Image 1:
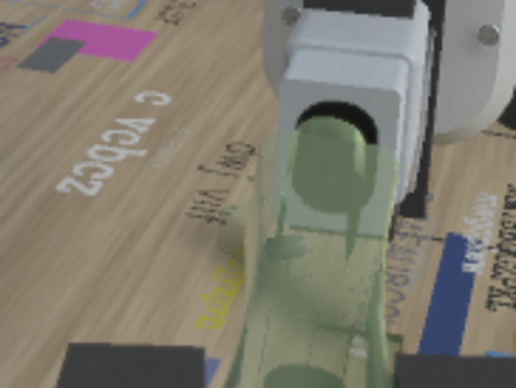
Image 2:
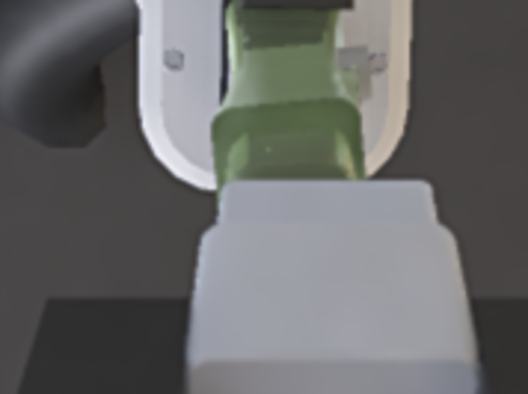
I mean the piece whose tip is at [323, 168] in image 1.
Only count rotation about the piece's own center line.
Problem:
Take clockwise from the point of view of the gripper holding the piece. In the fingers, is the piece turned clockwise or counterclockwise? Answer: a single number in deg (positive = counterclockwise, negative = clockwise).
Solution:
-7
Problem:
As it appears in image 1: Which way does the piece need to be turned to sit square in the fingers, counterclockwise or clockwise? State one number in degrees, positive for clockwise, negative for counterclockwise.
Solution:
-7
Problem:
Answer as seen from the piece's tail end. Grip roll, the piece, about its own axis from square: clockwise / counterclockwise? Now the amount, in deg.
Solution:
Clockwise, 7 degrees
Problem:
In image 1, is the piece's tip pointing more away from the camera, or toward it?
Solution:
Away
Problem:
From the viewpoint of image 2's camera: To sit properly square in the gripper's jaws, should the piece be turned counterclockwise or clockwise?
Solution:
Clockwise
